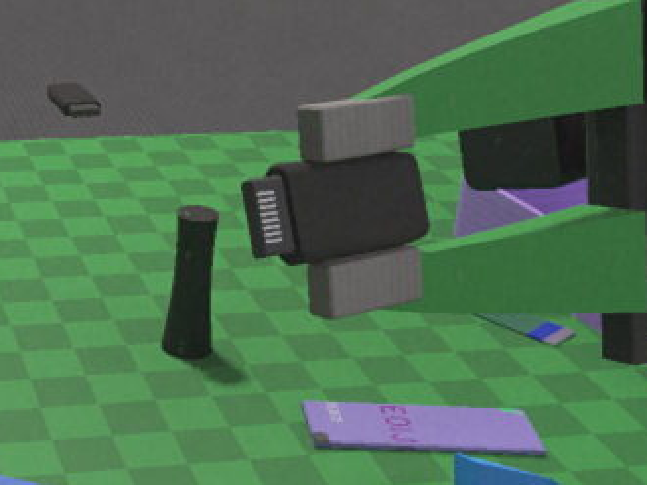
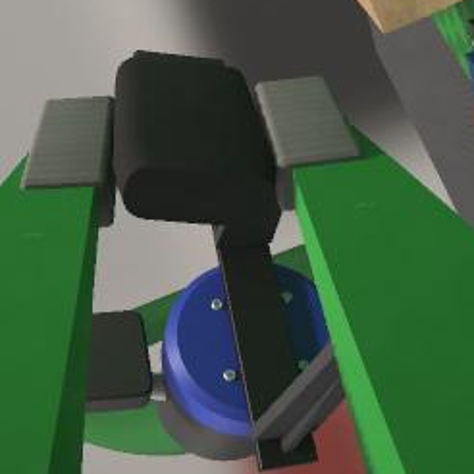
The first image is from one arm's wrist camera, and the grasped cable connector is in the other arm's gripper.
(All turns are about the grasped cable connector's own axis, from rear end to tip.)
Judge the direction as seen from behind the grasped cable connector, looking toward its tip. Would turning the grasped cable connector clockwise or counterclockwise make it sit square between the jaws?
counterclockwise
